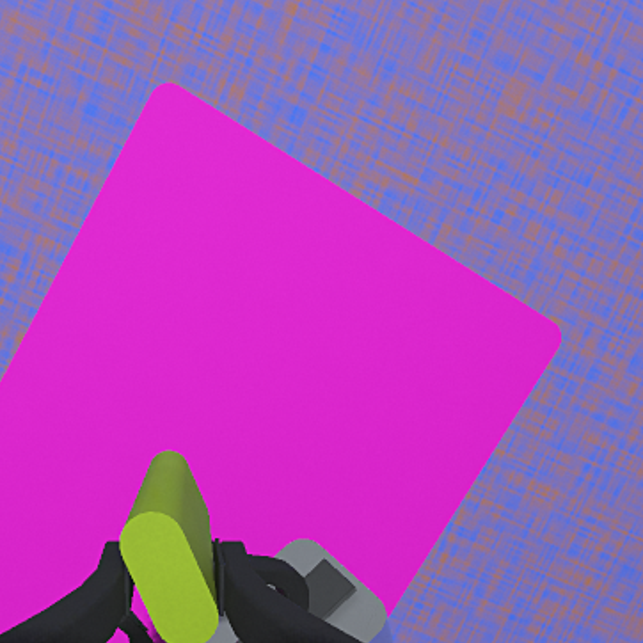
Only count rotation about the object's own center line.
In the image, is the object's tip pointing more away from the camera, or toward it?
Away

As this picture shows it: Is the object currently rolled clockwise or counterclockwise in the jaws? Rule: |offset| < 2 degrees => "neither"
Counterclockwise

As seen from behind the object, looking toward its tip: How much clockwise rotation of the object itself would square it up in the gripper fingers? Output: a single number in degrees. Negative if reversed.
+24
